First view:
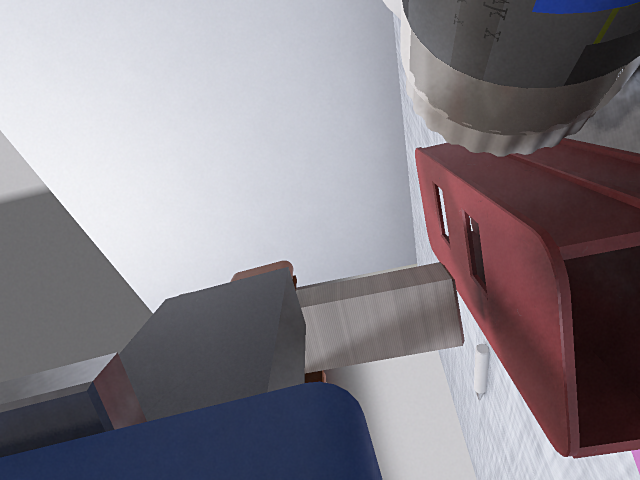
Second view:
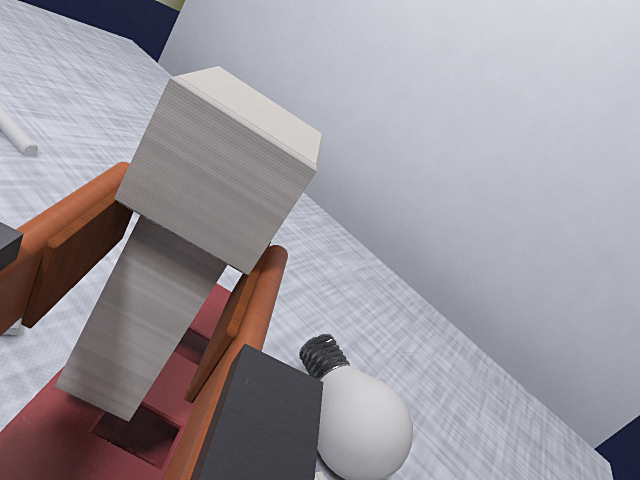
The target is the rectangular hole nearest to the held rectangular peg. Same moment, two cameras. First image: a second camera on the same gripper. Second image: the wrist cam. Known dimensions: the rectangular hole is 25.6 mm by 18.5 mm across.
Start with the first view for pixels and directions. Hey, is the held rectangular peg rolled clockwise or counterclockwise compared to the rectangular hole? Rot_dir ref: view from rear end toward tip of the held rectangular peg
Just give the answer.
Counterclockwise
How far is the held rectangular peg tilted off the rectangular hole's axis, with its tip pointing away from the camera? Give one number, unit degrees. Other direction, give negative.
0
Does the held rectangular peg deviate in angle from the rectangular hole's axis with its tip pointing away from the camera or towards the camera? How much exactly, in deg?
0°
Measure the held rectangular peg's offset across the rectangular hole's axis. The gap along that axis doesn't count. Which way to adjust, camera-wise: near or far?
Near.
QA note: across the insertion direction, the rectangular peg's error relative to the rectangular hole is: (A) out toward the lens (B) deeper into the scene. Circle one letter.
B
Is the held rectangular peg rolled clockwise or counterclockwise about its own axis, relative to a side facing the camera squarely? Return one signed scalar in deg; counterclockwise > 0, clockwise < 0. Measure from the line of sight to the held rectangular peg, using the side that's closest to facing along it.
-25
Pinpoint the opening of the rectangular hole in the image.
(474, 252)
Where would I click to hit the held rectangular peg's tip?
(454, 301)
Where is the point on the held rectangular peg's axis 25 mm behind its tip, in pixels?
(384, 314)
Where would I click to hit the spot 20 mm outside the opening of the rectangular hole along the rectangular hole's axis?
(415, 264)
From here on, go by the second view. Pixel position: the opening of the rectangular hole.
(139, 427)
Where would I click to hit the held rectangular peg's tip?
(104, 386)
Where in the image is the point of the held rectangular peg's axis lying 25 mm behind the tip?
(133, 335)
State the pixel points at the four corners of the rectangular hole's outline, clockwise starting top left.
(120, 391), (182, 425), (161, 467), (91, 430)
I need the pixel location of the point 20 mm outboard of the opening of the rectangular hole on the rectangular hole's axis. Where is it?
(163, 391)
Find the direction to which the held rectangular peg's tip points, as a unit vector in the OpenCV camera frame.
[-0.54, 0.75, 0.38]
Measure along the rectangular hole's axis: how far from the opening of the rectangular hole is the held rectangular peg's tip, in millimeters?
9 mm
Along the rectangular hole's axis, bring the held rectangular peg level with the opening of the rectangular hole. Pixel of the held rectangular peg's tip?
(95, 402)
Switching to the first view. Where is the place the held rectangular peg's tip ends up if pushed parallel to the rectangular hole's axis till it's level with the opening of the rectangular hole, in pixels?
(479, 297)
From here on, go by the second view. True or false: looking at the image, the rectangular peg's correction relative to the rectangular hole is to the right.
True
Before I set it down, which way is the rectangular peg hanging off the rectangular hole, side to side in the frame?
Left
